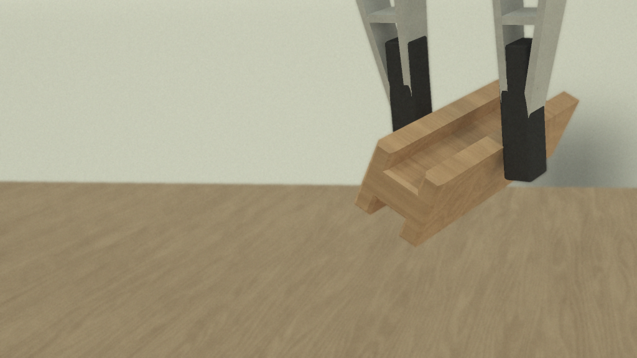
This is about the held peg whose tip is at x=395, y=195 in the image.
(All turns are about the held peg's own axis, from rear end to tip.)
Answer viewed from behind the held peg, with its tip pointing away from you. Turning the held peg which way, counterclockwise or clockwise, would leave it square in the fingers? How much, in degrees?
Clockwise, 28.1 degrees
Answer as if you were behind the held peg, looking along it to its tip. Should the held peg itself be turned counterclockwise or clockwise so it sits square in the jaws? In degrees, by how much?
Clockwise, 28.1 degrees
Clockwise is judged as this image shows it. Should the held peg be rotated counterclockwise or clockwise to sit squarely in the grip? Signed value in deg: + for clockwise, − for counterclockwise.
-28.1
